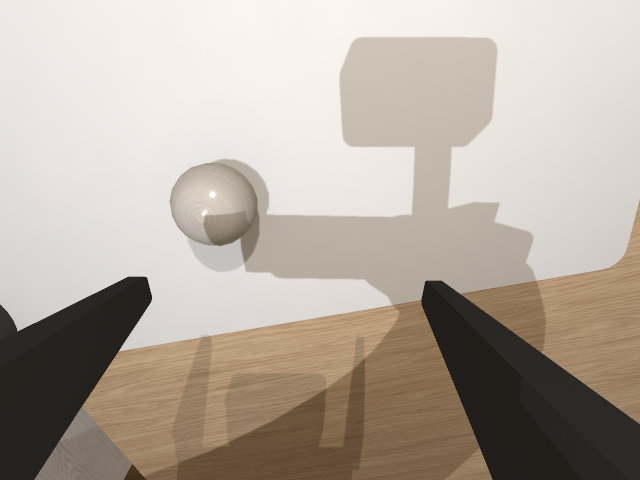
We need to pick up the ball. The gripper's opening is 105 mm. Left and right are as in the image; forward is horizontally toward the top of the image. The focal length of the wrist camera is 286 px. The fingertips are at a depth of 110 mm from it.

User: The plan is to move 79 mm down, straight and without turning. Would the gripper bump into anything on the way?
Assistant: Yes.

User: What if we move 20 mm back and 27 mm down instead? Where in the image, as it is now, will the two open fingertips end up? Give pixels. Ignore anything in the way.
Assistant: (188, 291) and (398, 293)

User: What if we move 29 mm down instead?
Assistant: (182, 253) and (402, 257)

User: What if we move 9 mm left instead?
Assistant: (125, 288) and (399, 291)

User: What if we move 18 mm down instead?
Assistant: (171, 264) and (409, 268)

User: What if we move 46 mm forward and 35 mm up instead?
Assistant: (2, 190) and (512, 200)

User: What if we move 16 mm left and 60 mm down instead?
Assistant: (178, 229) and (360, 232)

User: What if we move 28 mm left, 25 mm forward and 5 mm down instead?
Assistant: (63, 222) and (353, 227)
